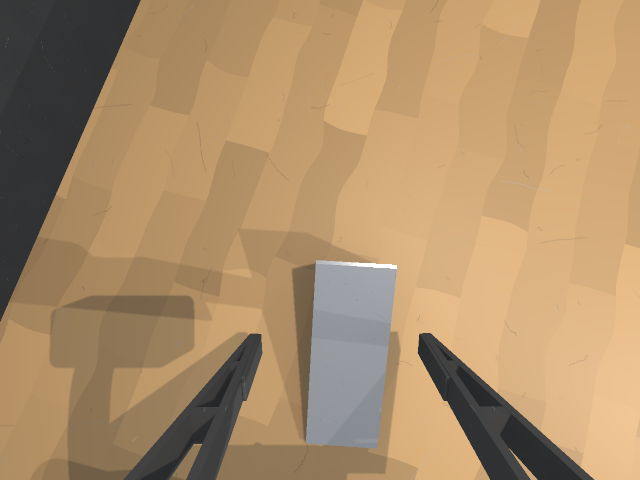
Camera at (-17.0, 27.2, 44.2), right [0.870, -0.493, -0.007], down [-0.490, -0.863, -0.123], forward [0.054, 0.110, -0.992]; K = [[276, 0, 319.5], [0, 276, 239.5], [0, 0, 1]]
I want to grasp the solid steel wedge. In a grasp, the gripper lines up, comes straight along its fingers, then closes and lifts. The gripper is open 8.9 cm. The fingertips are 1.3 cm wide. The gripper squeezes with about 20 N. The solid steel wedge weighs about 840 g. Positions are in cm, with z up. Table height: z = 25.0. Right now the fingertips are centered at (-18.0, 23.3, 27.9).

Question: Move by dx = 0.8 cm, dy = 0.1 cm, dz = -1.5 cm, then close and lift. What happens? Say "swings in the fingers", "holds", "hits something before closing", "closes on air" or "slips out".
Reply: holds
